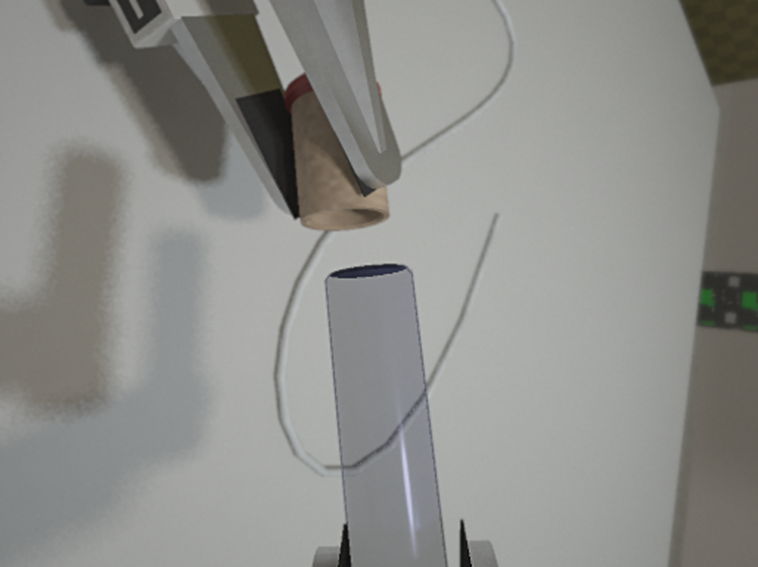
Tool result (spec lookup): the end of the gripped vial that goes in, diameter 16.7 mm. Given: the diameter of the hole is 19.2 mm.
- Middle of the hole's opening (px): [345, 220]
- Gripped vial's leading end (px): [368, 271]
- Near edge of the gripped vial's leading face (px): [368, 264]
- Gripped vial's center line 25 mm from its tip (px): [382, 407]
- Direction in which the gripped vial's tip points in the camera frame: [-0.12, -0.98, 0.17]
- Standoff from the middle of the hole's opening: 19.6 mm
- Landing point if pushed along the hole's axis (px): [358, 173]
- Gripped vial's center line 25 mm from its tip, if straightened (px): [382, 407]

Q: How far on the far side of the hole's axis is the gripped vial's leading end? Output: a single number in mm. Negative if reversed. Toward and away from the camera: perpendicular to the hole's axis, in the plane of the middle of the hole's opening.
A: -34.9

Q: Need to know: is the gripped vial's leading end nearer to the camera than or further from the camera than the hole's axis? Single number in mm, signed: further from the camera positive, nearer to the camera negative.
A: -34.9

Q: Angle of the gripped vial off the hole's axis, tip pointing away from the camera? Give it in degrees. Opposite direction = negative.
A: 0.0
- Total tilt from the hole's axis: 0.0°
